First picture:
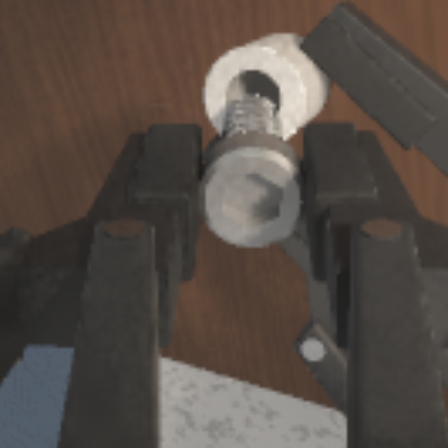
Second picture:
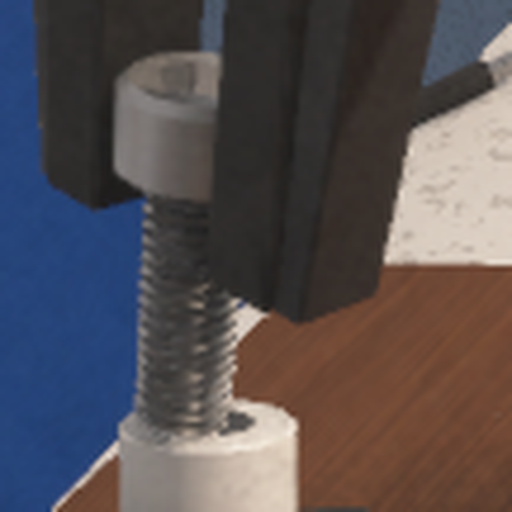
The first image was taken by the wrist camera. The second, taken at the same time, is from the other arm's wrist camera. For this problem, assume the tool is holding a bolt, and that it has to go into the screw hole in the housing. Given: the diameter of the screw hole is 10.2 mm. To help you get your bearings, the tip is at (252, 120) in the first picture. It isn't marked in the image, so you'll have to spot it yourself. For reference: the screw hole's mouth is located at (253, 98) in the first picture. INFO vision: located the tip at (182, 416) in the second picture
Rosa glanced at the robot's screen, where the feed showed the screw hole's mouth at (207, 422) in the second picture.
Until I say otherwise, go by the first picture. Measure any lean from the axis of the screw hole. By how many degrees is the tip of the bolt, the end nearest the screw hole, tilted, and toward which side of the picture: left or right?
16° to the left

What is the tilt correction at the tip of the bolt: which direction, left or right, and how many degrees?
Right, 16°

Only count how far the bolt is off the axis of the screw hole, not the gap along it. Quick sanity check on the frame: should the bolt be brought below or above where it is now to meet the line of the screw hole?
Above

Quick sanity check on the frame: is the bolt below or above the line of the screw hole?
Below

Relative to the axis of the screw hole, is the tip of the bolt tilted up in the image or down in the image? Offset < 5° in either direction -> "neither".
Up

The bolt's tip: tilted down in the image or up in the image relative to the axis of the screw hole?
Up

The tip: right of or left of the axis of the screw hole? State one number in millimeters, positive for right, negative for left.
0
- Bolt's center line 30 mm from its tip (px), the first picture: (252, 186)
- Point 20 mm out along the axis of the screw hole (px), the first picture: (217, 118)
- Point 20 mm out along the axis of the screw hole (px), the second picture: (202, 230)
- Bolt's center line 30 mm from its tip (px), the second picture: (200, 137)
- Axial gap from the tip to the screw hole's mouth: 2 mm
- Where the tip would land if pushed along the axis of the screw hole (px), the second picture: (182, 430)
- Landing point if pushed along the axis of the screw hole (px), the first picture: (254, 118)

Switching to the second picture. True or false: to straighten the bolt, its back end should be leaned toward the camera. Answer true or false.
false
